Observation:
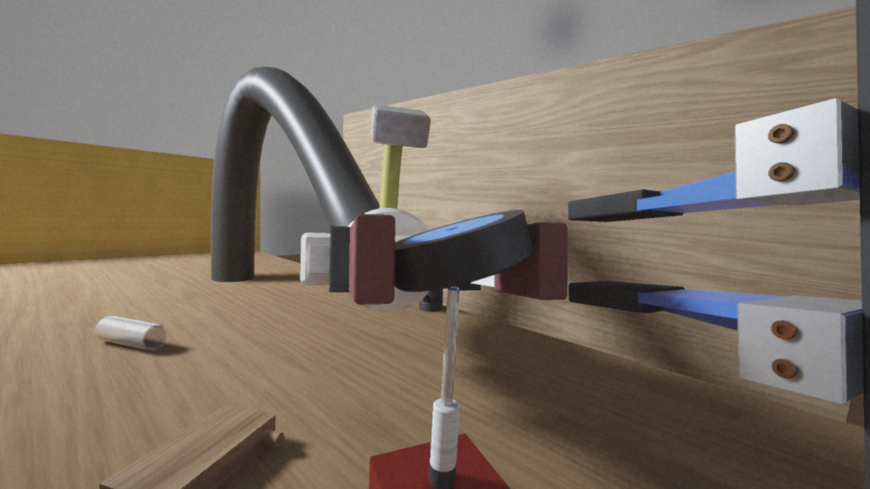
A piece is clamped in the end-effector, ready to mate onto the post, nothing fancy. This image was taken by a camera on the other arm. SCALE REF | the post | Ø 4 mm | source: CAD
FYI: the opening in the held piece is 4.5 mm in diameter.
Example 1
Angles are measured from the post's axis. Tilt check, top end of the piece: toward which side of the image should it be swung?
Right

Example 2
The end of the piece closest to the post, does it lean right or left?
It leans right.

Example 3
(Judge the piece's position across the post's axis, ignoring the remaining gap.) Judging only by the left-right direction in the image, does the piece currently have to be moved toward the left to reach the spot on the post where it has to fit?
Yes

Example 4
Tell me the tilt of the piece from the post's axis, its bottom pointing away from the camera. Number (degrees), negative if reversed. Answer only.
+2

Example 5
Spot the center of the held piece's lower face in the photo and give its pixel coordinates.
(463, 267)

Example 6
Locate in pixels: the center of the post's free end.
(453, 287)

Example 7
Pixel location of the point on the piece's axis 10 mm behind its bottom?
(455, 237)

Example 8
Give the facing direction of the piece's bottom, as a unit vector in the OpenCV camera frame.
[0.27, 0.95, 0.13]

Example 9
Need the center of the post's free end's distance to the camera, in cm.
12.0 cm

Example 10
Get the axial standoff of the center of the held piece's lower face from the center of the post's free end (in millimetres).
7

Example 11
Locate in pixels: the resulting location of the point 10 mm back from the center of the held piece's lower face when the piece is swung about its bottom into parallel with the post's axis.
(465, 236)

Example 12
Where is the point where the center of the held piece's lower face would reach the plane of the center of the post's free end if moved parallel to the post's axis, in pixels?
(461, 289)

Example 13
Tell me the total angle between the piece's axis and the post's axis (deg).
19
